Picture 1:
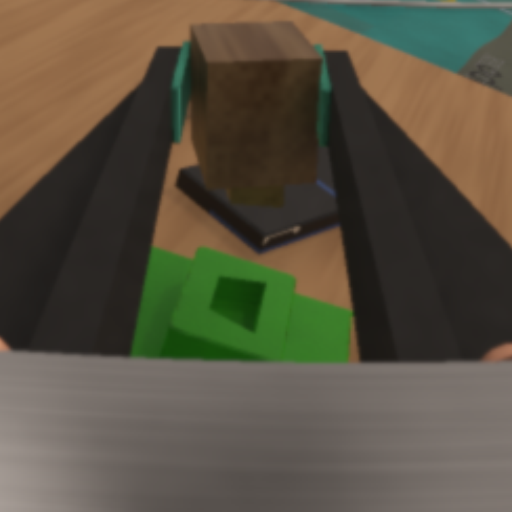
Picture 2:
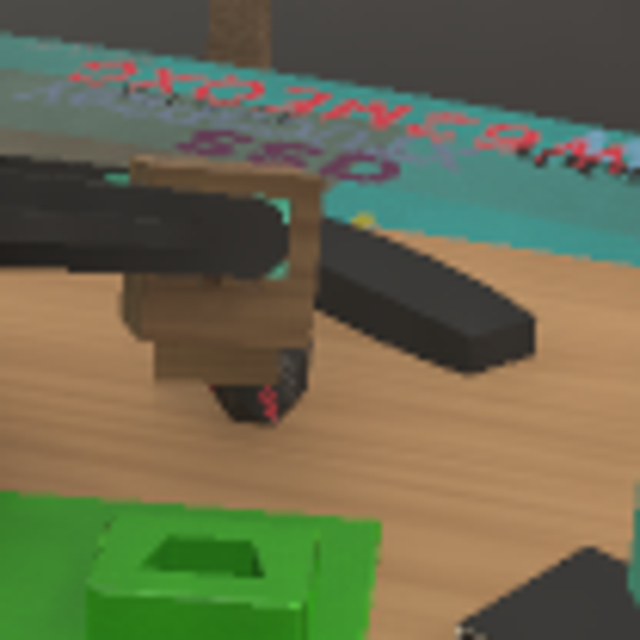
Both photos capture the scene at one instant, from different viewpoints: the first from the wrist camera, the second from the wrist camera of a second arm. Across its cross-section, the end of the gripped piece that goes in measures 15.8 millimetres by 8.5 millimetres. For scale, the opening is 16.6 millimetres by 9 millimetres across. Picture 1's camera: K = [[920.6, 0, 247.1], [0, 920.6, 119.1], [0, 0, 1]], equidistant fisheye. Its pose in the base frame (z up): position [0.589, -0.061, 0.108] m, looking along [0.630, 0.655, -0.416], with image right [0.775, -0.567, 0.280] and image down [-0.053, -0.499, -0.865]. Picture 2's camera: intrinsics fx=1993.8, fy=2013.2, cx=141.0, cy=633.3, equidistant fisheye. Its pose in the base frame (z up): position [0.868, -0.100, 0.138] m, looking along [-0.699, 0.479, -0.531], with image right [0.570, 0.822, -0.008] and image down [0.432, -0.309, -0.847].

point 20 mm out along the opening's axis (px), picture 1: (269, 210)
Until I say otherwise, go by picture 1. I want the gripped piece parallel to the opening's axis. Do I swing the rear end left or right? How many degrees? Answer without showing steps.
right, 16°
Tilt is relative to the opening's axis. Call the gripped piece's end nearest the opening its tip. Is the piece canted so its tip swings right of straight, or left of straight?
Right
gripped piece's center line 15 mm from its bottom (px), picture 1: (251, 106)
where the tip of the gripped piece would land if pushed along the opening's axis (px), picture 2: (207, 538)
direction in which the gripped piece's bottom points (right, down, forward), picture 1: [-0.02, 0.93, 0.37]
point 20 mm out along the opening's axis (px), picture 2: (206, 414)
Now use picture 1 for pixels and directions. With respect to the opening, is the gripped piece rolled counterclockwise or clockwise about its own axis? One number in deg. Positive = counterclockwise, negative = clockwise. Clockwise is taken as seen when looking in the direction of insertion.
18
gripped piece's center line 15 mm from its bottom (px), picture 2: (218, 257)
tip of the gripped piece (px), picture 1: (249, 189)
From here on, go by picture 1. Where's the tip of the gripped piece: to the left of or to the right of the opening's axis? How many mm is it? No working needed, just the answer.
left, 4.4 mm
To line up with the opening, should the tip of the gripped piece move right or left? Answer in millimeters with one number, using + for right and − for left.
4.4
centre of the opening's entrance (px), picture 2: (205, 555)
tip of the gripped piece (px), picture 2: (209, 378)
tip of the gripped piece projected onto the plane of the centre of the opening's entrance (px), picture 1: (214, 293)
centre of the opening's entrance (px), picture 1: (237, 299)
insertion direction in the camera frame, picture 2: [0.01, 0.85, 0.53]
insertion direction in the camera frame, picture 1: [-0.28, 0.87, 0.42]
